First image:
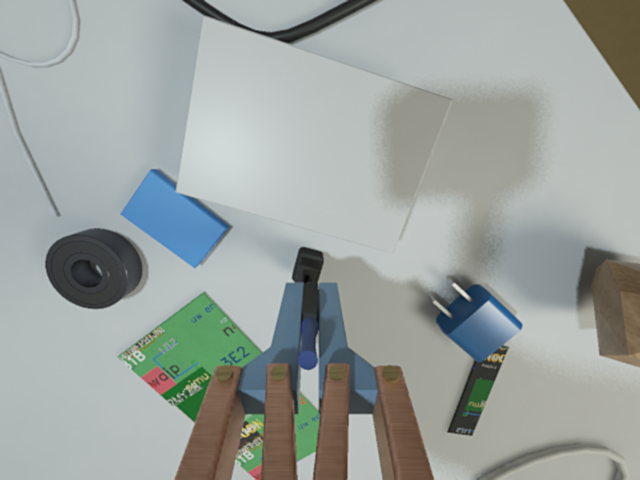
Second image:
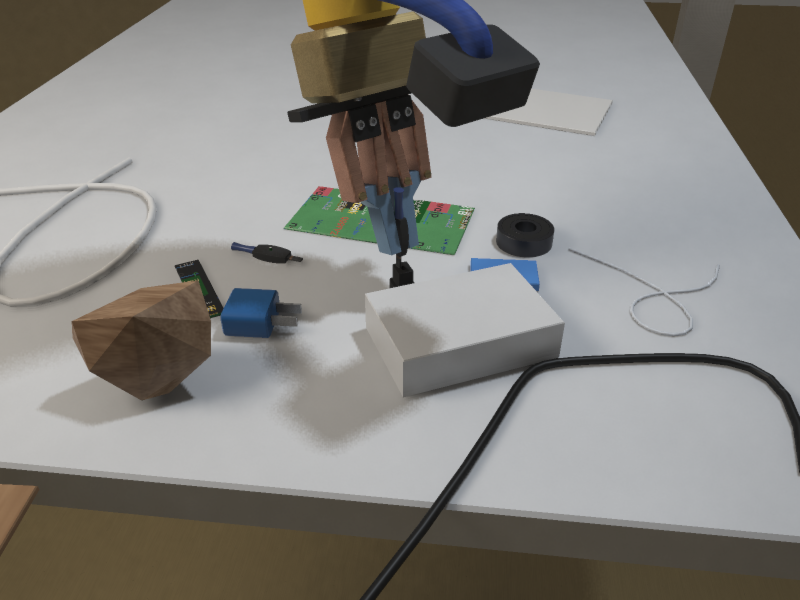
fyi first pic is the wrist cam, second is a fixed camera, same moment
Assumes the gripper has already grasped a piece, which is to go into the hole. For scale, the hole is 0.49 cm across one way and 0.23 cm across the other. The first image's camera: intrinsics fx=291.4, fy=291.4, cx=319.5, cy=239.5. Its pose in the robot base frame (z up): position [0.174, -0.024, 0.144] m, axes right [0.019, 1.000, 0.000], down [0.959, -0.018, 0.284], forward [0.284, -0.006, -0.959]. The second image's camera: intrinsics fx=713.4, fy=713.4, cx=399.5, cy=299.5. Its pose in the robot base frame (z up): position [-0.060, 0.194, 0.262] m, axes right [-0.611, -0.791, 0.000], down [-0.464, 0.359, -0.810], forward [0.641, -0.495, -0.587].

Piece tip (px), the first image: (312, 282)
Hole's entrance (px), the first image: (306, 279)
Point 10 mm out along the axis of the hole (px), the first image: (305, 289)
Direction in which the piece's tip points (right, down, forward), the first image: [0.00, -0.28, 0.96]
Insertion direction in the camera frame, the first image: [0.00, -0.28, 0.96]
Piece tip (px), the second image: (398, 266)
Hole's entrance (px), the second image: (403, 267)
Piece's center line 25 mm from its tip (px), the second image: (398, 231)
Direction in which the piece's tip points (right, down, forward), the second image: [0.00, 0.81, 0.59]
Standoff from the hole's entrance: 2 mm
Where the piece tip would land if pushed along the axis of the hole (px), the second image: (398, 268)
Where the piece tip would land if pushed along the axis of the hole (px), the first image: (312, 280)

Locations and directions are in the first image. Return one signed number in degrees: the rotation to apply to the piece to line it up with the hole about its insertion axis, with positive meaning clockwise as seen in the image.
15

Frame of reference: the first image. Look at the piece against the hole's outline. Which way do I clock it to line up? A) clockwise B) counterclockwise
A

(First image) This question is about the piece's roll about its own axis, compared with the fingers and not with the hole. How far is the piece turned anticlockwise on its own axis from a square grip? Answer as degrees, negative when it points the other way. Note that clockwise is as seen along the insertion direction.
0

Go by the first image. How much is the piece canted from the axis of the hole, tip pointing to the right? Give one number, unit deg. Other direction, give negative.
0

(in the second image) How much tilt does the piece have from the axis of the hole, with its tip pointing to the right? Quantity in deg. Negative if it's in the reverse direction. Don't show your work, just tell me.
0
